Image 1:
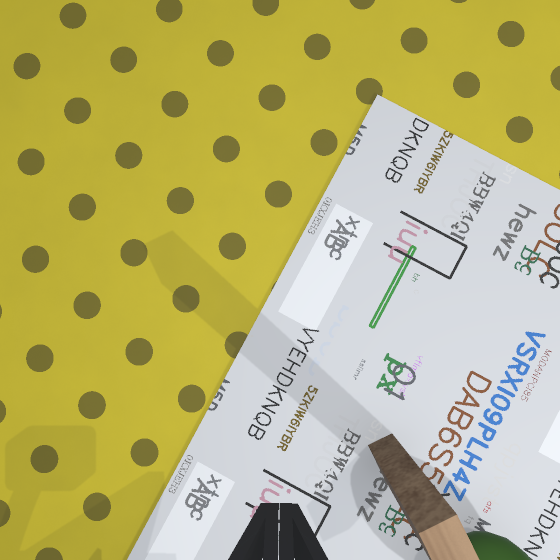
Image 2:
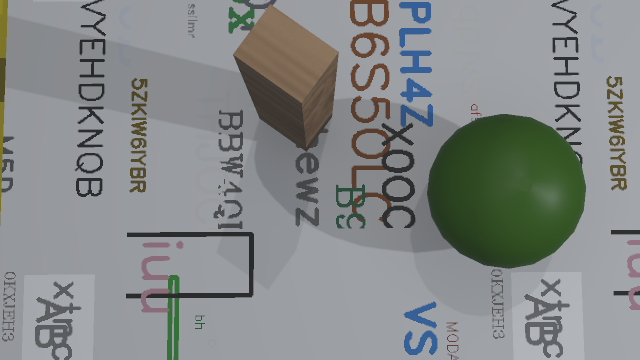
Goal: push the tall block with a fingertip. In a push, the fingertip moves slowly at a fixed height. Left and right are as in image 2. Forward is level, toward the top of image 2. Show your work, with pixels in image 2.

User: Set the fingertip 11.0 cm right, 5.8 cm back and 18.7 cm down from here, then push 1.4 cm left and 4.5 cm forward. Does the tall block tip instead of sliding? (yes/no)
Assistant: Center of mass: (291, 91)
Path: (329, 221) to (296, 120)
The push is 0.5 cm up, and the edge of the base is 1.6 cm past the center of mass.
Tipping takes table friction over about 3.2, and most tables have less.
Answer: no
